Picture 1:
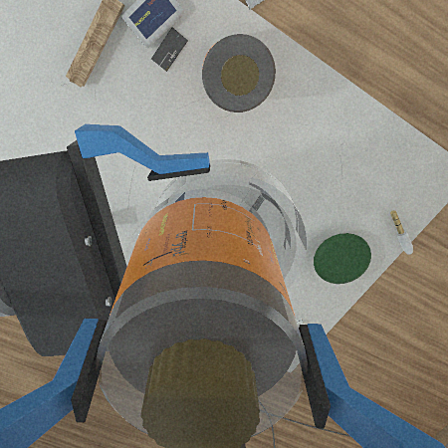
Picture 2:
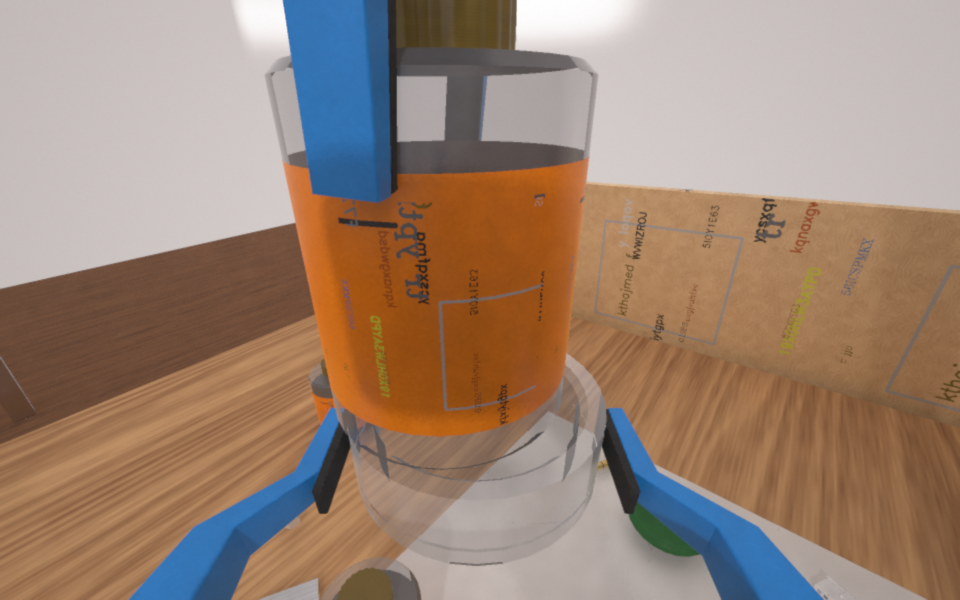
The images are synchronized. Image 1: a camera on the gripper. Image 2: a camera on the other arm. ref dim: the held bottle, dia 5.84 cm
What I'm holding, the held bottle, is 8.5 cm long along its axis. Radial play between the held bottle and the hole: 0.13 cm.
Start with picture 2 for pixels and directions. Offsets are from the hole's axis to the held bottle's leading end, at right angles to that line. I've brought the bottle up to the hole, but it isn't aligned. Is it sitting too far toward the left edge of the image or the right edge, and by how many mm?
The left edge, 7.3 mm
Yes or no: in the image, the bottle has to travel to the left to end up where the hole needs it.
No
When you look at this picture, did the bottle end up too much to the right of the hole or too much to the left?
left
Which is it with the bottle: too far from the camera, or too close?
Too close to the camera, 9.0 mm.
